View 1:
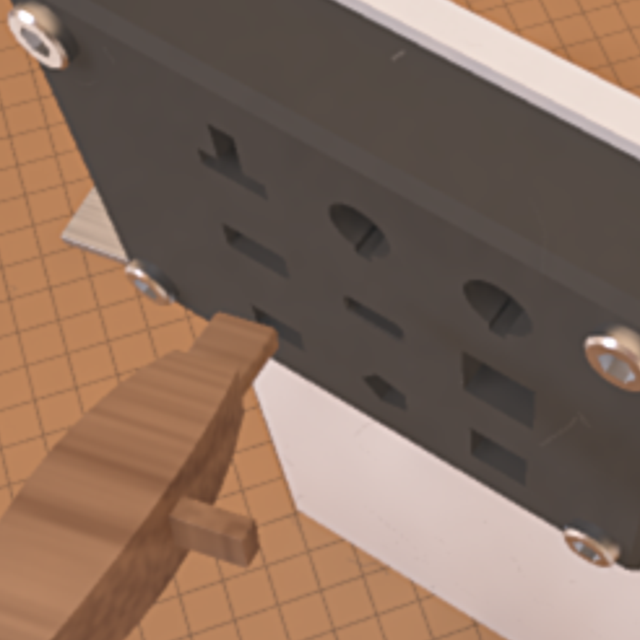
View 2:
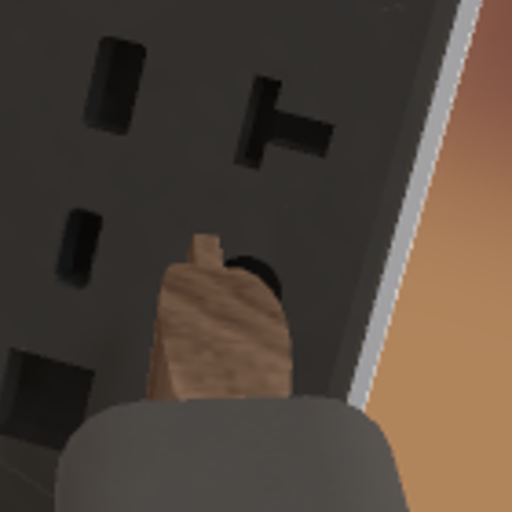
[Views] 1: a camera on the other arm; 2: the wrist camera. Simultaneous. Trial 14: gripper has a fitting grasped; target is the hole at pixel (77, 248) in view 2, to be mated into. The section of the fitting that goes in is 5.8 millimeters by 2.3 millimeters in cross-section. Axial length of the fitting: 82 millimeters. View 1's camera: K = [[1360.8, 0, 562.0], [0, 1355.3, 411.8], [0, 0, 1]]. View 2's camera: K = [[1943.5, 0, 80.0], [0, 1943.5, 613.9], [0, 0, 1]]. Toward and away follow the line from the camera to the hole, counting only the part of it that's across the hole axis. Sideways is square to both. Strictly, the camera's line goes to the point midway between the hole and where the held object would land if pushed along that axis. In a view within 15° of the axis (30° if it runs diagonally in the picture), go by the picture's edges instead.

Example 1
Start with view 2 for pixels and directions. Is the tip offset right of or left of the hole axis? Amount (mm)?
13 mm right
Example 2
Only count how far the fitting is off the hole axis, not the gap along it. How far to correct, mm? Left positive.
13 mm
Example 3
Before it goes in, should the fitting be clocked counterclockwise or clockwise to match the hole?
clockwise
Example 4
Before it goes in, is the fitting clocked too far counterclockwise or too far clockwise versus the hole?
counterclockwise
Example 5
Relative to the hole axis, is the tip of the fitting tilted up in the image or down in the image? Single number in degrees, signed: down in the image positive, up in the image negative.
-15
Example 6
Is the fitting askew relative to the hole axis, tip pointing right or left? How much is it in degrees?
12° left
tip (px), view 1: (248, 329)
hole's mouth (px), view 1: (374, 319)
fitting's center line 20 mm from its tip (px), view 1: (123, 500)
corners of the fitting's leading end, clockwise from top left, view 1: (215, 310), (277, 329), (279, 347), (218, 329)
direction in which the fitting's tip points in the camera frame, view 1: [0.32, -0.69, 0.65]
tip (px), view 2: (200, 267)
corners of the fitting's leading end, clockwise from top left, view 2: (191, 232), (219, 235), (209, 301), (181, 298)
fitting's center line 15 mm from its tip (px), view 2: (209, 344)
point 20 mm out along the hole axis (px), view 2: (18, 279)
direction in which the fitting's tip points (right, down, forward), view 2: [0.01, -0.54, 0.84]
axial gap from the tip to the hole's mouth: 12 mm
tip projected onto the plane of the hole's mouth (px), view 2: (224, 249)
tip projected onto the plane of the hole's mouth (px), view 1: (332, 230)
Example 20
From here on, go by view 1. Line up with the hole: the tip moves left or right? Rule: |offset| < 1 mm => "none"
right
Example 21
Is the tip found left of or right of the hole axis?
left
